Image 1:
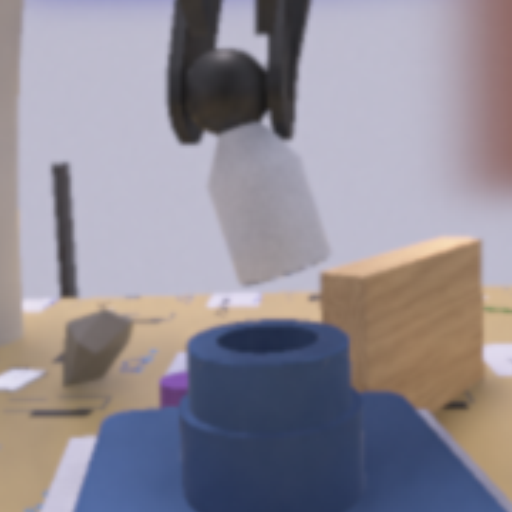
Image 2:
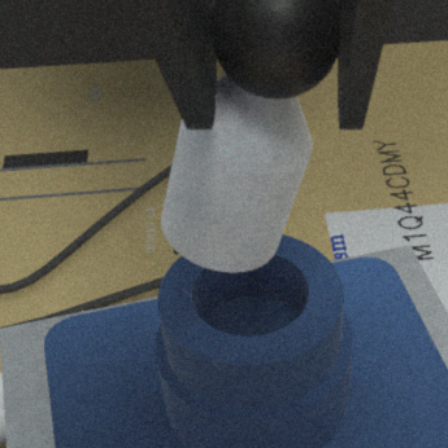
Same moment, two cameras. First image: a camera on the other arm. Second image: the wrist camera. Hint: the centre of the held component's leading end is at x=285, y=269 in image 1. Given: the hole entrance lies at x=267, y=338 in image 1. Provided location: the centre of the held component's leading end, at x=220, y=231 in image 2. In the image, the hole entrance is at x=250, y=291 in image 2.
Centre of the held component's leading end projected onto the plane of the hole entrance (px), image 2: x=226, y=290
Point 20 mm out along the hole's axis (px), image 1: x=263, y=236
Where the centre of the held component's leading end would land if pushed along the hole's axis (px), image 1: x=288, y=339

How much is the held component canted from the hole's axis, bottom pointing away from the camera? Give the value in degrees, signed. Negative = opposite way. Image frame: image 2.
+1.9

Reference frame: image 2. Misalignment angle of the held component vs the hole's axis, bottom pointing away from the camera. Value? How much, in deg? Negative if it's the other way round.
+1.9
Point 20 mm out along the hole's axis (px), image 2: x=244, y=201

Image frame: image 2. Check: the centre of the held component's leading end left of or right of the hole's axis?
Left

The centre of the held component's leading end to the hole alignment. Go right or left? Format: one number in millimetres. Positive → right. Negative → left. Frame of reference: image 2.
+4.2

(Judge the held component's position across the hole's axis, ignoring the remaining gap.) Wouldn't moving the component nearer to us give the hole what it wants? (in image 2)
Yes

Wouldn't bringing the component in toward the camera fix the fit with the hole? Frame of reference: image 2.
Yes
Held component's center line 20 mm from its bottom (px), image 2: x=248, y=130
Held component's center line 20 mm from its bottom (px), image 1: x=253, y=170

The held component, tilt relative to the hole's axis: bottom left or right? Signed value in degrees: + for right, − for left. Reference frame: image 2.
-15.9

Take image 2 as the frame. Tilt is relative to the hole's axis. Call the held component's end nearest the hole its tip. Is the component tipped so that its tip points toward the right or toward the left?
Its tip points toward the left.
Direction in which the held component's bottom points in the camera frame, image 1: [0.31, 0.95, 0.02]

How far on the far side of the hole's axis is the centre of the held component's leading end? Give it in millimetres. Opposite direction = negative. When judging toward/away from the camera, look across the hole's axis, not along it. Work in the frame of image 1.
-1.1

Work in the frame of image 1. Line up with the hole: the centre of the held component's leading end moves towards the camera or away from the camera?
Away
